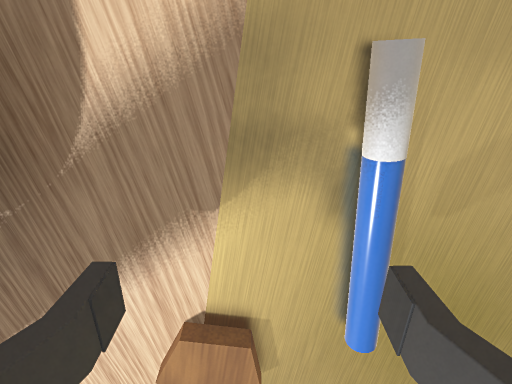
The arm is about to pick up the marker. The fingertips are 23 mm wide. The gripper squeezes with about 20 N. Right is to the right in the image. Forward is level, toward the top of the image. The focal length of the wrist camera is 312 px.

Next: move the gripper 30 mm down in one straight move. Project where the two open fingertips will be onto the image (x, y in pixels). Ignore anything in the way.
(147, 240) and (358, 243)

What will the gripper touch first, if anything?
The marker

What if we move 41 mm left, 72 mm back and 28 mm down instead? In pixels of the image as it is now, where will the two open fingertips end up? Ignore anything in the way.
(89, 355) and (265, 357)

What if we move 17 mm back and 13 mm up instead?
(115, 351) and (388, 355)

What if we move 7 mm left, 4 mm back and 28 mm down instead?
(132, 251) and (343, 254)

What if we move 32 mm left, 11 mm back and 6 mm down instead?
(50, 298) and (292, 301)

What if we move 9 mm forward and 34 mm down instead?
(147, 218) and (358, 221)

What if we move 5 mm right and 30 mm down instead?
(158, 241) and (369, 244)
